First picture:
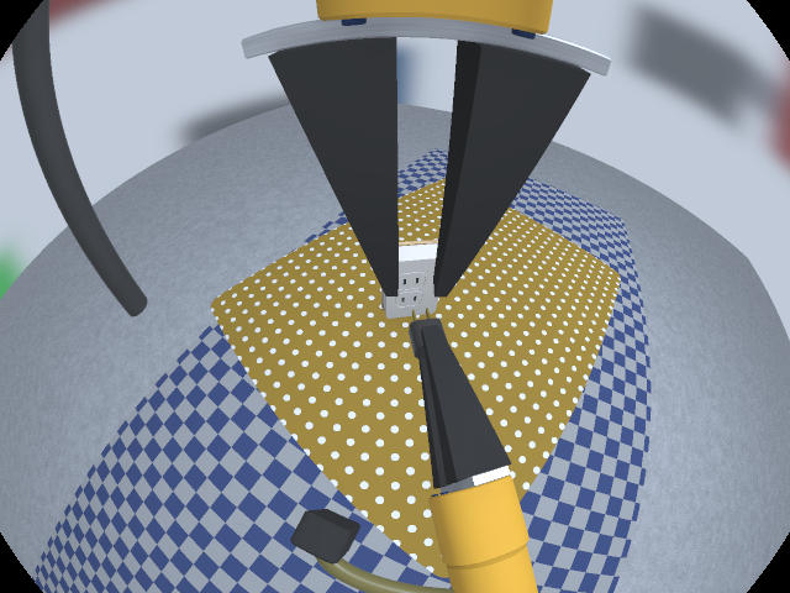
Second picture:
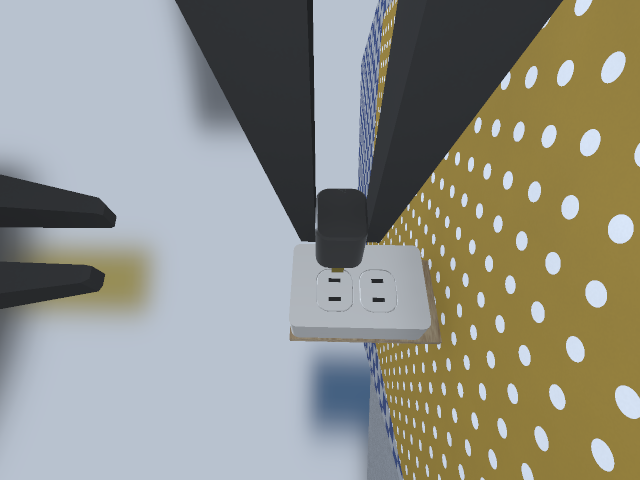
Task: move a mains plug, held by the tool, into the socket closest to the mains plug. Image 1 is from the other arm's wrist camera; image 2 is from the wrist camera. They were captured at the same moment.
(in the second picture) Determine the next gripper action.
It's lined up and straight, so push it straight in.
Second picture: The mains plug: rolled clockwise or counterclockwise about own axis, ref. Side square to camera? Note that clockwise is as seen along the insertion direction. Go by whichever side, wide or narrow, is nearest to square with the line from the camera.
counterclockwise
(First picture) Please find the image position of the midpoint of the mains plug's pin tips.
(419, 310)
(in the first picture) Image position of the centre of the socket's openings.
(411, 281)
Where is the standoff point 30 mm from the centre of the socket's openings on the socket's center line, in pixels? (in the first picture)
(417, 304)
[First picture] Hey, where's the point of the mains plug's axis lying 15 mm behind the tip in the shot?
(423, 323)
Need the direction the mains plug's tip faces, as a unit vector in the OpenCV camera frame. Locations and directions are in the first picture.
[-0.18, -0.74, 0.65]
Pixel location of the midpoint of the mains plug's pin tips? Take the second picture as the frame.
(337, 260)
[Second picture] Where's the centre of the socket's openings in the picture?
(334, 289)
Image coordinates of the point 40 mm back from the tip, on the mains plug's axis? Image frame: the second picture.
(341, 216)
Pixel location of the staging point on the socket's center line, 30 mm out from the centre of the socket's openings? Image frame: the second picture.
(336, 267)
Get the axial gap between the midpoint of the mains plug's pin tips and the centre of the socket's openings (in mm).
37.5 mm
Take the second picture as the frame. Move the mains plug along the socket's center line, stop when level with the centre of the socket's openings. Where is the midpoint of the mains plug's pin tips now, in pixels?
(334, 289)
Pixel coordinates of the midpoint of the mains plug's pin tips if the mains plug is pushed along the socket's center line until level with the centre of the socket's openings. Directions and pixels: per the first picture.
(410, 281)
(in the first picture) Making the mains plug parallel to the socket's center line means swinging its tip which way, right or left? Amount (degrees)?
0 degrees
